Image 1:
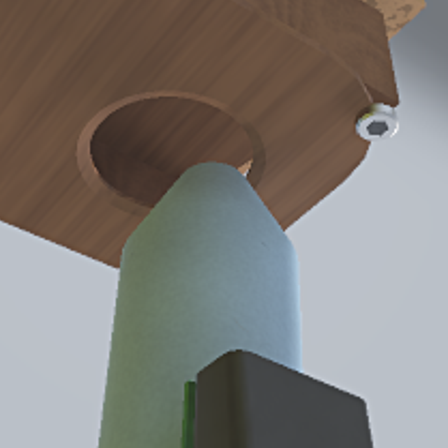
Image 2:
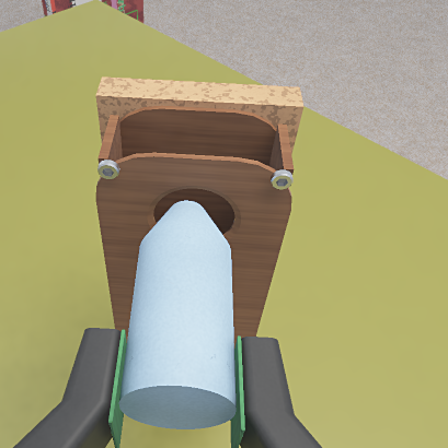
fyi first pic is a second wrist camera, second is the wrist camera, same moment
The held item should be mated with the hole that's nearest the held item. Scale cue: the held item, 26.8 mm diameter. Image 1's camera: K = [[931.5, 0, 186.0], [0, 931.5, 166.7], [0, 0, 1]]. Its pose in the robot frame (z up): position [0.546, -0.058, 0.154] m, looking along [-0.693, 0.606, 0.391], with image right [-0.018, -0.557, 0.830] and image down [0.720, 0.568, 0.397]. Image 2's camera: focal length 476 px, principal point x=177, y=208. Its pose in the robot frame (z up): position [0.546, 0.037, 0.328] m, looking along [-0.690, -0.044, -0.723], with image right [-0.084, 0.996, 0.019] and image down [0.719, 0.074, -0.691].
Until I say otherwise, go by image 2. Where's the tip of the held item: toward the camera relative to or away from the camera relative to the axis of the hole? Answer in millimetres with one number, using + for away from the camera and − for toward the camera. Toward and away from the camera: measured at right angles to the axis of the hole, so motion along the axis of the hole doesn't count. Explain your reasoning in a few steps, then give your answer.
Image 2: tip at x=187, y=212, hole at x=193, y=219
Image 1: tip at x=212, y=185, hole at x=170, y=161
Let g be the gap along the axis, d the offset away from image 2's camera, and s the offset to the right in image 2
s ≈ -2.3 mm
In image 2 it looks -2.1 mm out along the axis: 0.74 g + 0.68 d + 0.01 s = -2.1
In image 1 it looks 3.6 mm out along the axis: 0.73 g - 0.36 d + 0.59 s = 3.6
Solving: g = 3.4 mm, d = -6.8 mm
=> -6.8
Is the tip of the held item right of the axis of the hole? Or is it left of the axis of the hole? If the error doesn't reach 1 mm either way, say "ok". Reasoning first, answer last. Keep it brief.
Tip at x=187, y=212, hole at x=193, y=219
Gap along the axis ≈ 3.5 mm
Pushed straight in, it lands at x=187, y=205
Its miss has a component of 7.1 px left
Scale that way ≈ 3.08 px/mm
Offset = 7.1 / 3.08 = 2.3 mm
=> left
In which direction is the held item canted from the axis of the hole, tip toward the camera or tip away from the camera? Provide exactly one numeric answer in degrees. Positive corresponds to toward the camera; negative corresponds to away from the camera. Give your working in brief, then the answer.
Tip at x=187, y=212
50 mm back along its center line: x=179, y=364
If it were straight, that would be at x=176, y=362
The difference has a component of 1.5 px away from the camera
At about 1.87 px/mm, that's 1.5 / 1.87 = 0.8 mm
Its rear end leans asin(0.8 / 50) = 1° that way, so its tip points toward the camera
=> 1
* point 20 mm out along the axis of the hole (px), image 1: x=165, y=258
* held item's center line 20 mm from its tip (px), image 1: x=208, y=286
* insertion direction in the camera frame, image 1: [0.03, -0.73, 0.68]
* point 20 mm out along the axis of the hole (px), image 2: x=191, y=268
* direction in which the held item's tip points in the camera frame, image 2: [0.05, -0.73, 0.68]
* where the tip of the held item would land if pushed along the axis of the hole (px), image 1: x=213, y=169
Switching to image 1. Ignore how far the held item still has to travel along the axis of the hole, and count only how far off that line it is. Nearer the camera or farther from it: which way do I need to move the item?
Nearer the camera.
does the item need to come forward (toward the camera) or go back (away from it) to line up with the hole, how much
forward, 1.8 mm
